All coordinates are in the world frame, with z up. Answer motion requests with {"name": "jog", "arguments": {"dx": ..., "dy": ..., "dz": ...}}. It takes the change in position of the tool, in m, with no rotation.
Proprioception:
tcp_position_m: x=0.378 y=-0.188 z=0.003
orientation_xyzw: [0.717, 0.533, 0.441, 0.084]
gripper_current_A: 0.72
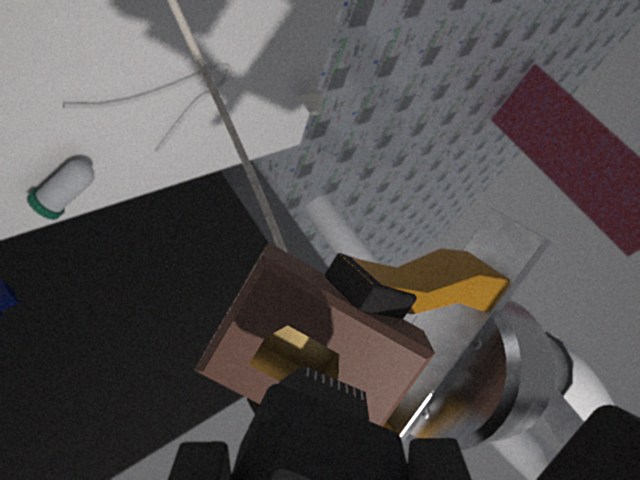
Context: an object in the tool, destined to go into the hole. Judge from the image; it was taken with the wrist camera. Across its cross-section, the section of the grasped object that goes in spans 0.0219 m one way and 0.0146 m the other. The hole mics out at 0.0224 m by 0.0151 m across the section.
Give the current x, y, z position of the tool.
x=0.378 y=-0.188 z=0.003

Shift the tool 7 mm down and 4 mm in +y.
{"name": "jog", "arguments": {"dx": 0.000, "dy": 0.004, "dz": -0.007}}
